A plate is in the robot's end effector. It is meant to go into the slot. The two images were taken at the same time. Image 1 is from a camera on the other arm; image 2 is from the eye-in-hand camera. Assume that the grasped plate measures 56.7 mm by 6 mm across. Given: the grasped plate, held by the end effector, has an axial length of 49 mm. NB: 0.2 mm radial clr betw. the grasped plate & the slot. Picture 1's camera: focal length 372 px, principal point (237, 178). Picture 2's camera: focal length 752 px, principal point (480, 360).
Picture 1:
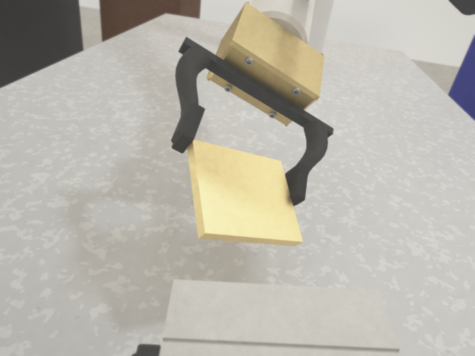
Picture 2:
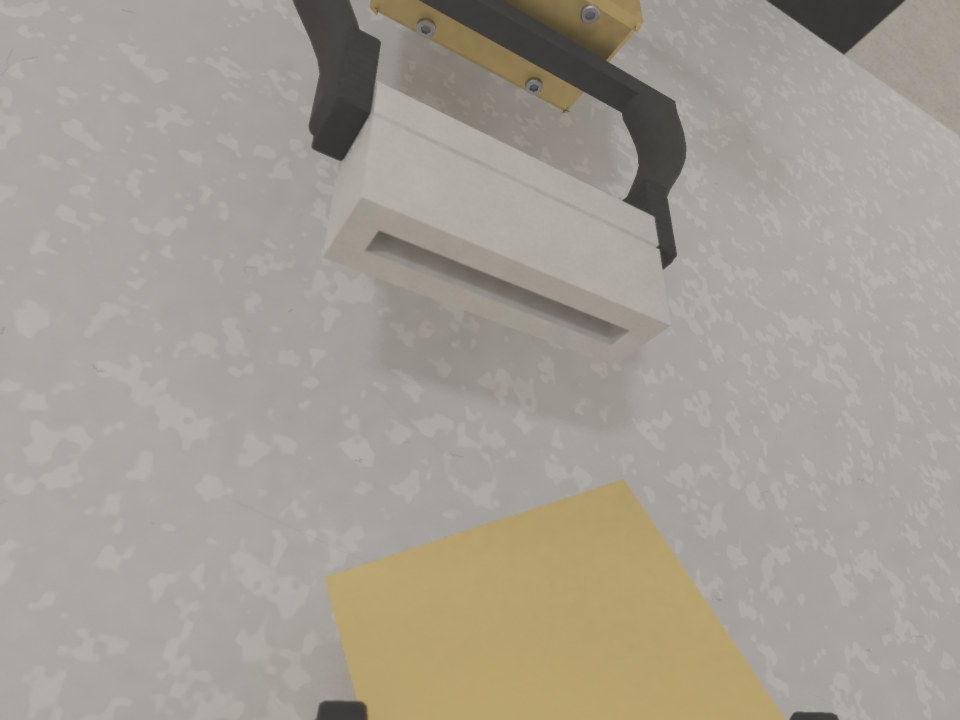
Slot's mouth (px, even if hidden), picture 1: (273, 301)
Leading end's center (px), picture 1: (254, 240)
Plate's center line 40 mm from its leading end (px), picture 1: (240, 168)
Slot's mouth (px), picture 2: (506, 293)
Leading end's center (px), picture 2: (482, 534)
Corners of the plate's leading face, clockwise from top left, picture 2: (323, 576), (623, 478), (619, 498), (328, 595)
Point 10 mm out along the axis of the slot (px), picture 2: (506, 335)
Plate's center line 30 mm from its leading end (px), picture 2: (554, 690)
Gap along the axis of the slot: 43.4 mm
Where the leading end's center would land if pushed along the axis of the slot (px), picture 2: (485, 336)
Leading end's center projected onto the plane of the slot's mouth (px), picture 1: (257, 325)
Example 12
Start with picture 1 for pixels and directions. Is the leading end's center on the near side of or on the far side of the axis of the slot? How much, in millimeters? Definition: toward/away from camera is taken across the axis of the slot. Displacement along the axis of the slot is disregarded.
Far side, 13.9 mm
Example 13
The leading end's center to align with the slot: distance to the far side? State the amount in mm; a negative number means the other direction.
-13.9
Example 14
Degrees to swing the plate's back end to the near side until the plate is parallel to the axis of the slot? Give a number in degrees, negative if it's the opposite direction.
-25
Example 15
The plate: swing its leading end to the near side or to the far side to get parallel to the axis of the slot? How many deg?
Near side, 25°
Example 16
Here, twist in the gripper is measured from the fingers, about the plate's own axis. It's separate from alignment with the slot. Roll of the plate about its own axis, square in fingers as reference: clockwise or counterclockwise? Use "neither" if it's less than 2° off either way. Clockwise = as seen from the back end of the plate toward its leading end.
Counterclockwise
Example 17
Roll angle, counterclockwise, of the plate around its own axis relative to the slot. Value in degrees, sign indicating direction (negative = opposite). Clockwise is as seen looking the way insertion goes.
28
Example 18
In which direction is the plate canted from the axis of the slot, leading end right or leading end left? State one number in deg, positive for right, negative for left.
8
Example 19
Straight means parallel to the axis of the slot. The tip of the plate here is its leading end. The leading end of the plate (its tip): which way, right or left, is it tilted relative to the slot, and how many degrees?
Right, 8°
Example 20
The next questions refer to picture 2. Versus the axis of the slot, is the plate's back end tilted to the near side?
Yes
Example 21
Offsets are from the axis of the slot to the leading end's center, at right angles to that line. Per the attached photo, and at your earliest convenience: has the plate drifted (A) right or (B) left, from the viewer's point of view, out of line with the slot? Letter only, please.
B
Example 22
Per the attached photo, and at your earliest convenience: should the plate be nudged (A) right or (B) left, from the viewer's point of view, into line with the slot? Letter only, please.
A
